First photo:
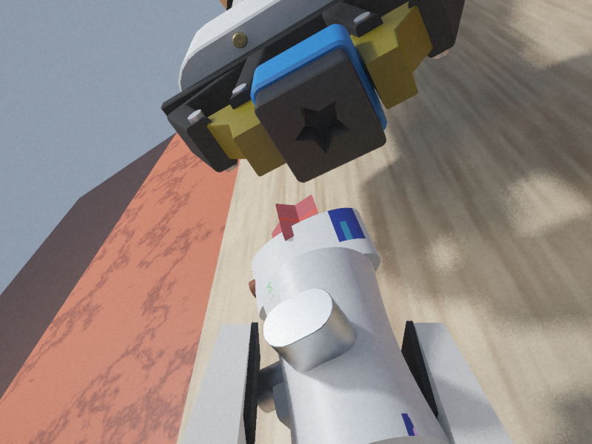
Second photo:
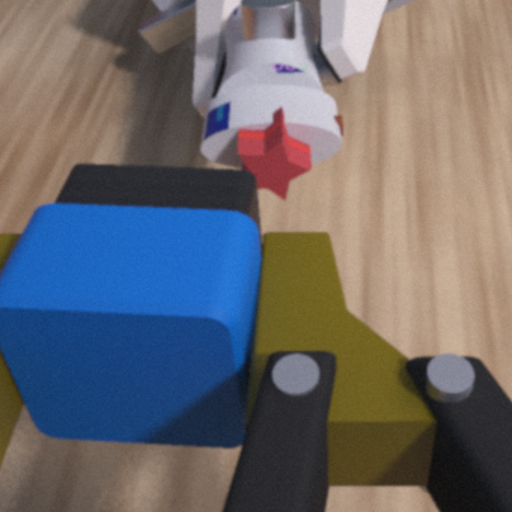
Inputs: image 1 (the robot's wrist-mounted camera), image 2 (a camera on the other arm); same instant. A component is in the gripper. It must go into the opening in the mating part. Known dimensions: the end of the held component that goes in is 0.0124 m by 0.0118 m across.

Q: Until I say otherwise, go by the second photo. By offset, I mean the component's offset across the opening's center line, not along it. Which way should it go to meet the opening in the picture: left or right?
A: Left

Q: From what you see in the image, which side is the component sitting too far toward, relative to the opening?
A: The right

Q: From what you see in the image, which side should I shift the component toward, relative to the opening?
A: The left

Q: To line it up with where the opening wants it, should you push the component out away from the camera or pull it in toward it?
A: Pull in

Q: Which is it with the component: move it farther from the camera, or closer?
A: Move it closer to the camera, 4 mm.

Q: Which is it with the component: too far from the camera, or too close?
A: Too far from the camera, 4 mm.

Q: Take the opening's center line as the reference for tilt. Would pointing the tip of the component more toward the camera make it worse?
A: Yes

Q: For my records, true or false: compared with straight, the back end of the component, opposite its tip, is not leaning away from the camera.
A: False

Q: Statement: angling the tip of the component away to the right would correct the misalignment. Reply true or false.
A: false

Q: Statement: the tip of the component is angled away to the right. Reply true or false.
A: true
